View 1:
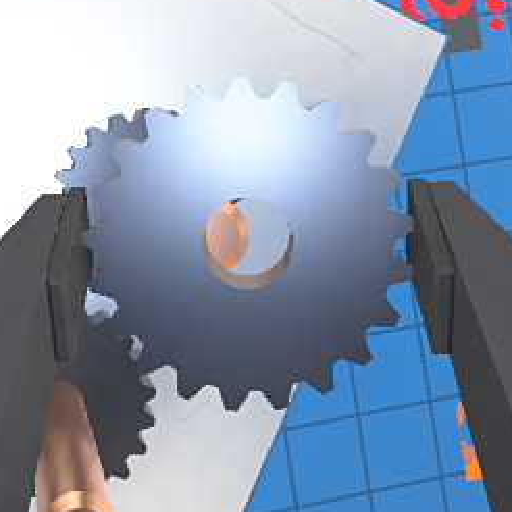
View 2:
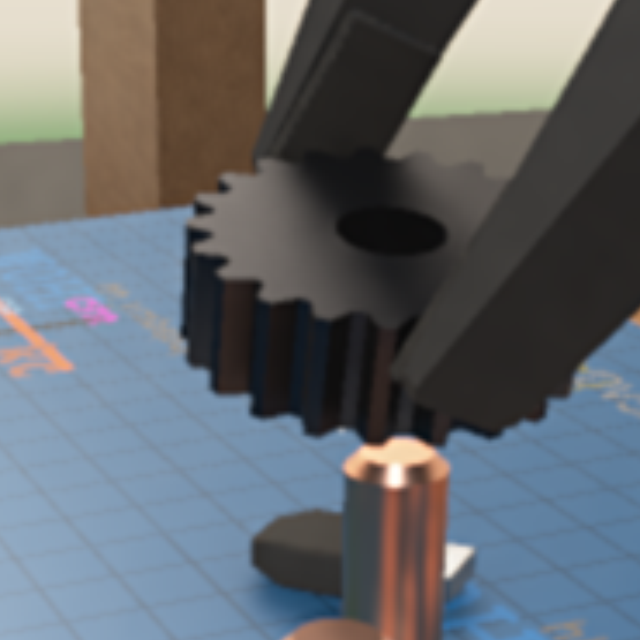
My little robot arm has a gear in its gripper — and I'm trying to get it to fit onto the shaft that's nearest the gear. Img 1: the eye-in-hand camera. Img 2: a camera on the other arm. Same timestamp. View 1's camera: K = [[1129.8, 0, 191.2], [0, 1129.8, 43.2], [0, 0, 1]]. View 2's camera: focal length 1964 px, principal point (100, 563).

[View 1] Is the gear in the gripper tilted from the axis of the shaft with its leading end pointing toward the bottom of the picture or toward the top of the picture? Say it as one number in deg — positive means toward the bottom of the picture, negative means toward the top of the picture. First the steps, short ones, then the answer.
Leading end at (247, 232)
10 mm back along its center line: (248, 244)
If it were straight, that would be at (272, 242)
The difference has a component of 1.9 px toward the bottom of the picture
At about 11.87 px/mm, that's 1.9 / 11.87 = 0.2 mm
Its tail end leans asin(0.2 / 10) = 1° that way, so its leading end points toward the top of the picture
Answer: -1

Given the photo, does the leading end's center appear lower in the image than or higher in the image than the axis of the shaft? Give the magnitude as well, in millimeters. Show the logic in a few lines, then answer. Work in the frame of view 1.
Leading end at (247, 232), shaft at (214, 236)
Gap along the axis ≈ 7.7 mm
Pushed straight on, it lands at (231, 226)
Its miss has a component of 10.3 px toward the top of the picture
Scale that way ≈ 10.05 px/mm
Offset = 10.3 / 10.05 = 1.0 mm
Answer: higher, 1.0 mm

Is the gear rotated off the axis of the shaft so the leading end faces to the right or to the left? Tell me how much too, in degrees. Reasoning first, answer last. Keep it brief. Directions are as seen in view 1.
Leading end at (247, 232)
10 mm back along its center line: (248, 244)
If it were straight, that would be at (272, 242)
The difference has a component of 23.4 px to the left
At about 11.48 px/mm, that's 23.4 / 11.48 = 2.0 mm
Its tail end leans asin(2.0 / 10) = 12° that way, so its leading end points to the right
Answer: right, 12°

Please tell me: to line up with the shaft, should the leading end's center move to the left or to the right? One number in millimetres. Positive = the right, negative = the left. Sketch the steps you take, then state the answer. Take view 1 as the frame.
Leading end at (247, 232), shaft at (214, 236)
Gap along the axis ≈ 7.7 mm
Pushed straight on, it lands at (231, 226)
Its miss has a component of 17.6 px to the right
Scale that way ≈ 9.78 px/mm
Offset = 17.6 / 9.78 = 1.8 mm
Answer: -1.8

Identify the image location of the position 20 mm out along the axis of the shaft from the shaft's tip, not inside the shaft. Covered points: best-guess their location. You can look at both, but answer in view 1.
(257, 257)

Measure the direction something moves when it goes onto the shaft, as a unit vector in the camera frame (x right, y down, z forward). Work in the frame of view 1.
[-0.16, 0.08, 0.98]

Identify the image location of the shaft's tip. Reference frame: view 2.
(397, 451)

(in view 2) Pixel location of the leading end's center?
(378, 344)

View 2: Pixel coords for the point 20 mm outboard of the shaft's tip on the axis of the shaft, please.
(404, 179)

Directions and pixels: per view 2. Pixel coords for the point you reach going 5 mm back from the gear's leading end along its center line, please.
(385, 281)

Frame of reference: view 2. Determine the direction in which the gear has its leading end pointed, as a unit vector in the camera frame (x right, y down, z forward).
[-0.02, 0.82, 0.58]

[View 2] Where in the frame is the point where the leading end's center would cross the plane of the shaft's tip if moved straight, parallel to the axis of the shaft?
(375, 444)
